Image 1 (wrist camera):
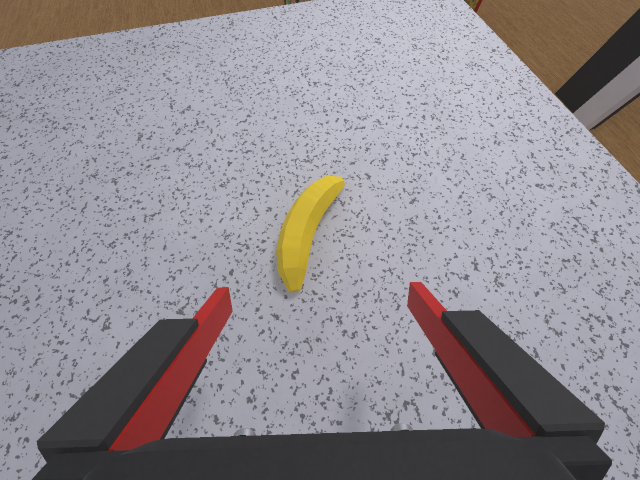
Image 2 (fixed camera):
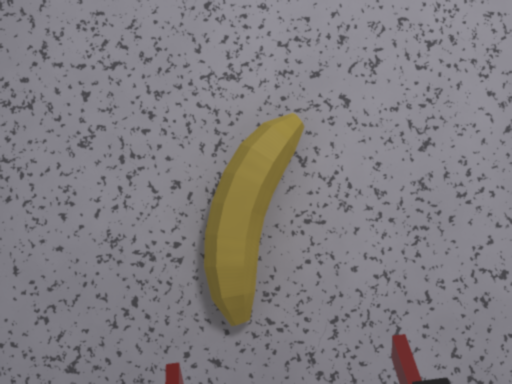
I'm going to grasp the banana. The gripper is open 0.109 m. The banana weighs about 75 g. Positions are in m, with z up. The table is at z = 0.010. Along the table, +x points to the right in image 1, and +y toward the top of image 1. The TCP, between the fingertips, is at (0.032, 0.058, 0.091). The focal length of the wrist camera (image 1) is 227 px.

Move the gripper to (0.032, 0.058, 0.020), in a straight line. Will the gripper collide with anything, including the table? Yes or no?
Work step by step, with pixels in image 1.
Path of the gripper's tip: (319, 295) to (320, 306)
Height above the table: 0.081 m to 0.010 m
Nothing is in the way.
Answer: No

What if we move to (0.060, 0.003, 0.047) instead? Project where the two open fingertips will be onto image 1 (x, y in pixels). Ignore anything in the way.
(282, 385) and (436, 380)

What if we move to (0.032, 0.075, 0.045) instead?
(254, 283) and (385, 280)

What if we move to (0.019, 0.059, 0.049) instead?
(234, 303) and (372, 299)

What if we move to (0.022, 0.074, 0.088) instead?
(221, 273) and (387, 268)

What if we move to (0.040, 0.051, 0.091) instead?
(242, 308) and (422, 303)

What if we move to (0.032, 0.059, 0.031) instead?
(256, 305) and (382, 301)

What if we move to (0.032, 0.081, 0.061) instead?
(249, 272) and (389, 268)

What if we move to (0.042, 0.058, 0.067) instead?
(257, 301) and (409, 297)
